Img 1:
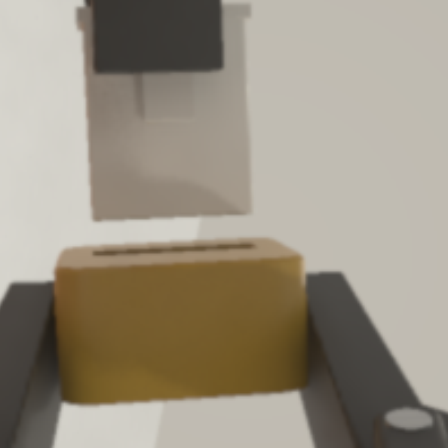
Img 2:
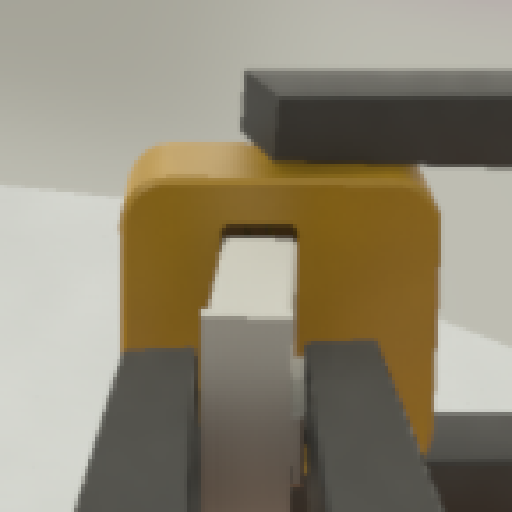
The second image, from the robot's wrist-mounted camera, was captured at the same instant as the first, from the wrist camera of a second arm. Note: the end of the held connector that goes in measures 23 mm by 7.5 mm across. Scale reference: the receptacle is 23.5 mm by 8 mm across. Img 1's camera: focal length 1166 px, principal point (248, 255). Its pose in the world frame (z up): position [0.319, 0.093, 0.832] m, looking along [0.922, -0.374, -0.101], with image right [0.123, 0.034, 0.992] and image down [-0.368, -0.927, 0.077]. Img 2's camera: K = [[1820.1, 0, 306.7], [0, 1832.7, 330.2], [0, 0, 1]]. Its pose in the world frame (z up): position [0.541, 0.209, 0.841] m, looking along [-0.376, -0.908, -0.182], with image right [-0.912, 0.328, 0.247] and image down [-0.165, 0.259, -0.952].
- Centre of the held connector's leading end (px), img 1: (172, 217)
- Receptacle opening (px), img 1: (174, 249)
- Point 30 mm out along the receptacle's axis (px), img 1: (164, 39)
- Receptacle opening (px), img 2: (258, 331)
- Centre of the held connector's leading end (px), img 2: (259, 345)
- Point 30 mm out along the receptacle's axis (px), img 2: (264, 431)
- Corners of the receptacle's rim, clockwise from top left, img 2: (221, 223), (297, 223), (294, 434), (220, 434)
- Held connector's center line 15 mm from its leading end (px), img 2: (252, 393)
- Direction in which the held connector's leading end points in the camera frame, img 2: [0.01, -0.30, 0.95]
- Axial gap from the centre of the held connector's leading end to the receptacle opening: 4.6 mm
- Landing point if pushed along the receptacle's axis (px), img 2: (258, 331)
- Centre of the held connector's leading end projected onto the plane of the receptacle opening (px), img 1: (173, 249)
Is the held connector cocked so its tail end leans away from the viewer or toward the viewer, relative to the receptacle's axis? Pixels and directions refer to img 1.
Away
